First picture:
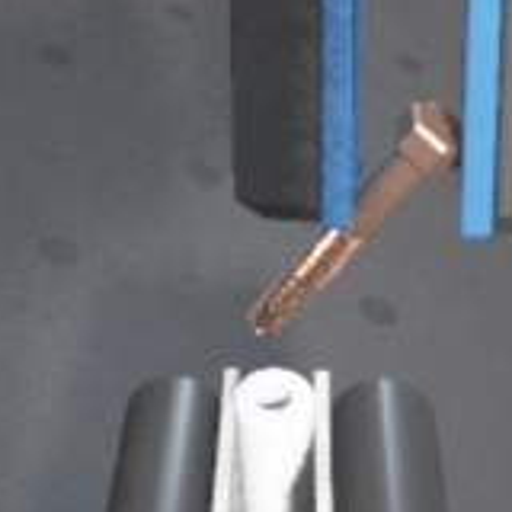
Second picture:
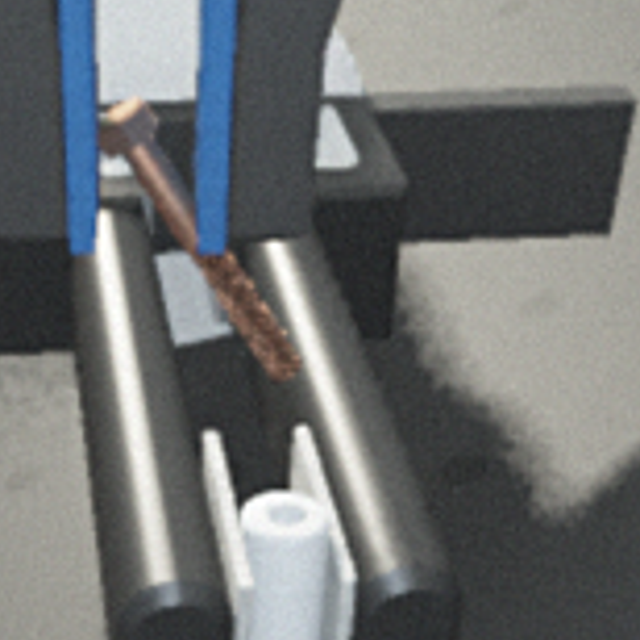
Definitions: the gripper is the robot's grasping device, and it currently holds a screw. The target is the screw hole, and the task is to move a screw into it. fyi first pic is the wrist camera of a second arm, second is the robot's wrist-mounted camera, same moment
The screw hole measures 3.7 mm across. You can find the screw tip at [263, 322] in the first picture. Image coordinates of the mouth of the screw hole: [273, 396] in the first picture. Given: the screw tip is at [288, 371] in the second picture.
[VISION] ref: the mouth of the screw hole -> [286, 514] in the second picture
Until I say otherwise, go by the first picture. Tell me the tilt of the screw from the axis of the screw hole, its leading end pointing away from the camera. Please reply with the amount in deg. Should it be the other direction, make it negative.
10
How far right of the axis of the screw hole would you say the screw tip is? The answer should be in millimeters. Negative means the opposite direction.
-0.5
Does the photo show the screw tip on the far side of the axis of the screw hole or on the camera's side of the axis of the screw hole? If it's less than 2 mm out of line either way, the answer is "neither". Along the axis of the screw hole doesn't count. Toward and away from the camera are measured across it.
Camera's side
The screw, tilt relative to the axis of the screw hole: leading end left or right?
Left
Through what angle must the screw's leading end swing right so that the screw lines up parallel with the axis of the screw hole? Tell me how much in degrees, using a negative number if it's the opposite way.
32
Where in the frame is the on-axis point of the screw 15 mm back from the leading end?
[360, 217]
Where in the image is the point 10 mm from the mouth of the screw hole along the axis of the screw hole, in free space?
[268, 315]
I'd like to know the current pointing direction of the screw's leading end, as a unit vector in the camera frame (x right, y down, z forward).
[-0.43, 0.67, 0.60]
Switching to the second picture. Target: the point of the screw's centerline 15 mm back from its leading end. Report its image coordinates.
[191, 228]
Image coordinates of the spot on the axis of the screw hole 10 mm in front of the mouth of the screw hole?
[291, 411]
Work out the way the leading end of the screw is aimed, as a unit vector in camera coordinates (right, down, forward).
[0.55, 0.76, 0.34]
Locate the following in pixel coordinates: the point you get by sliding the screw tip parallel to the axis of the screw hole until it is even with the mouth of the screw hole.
[282, 494]
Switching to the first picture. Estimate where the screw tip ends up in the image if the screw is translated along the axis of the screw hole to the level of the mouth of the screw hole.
[270, 422]
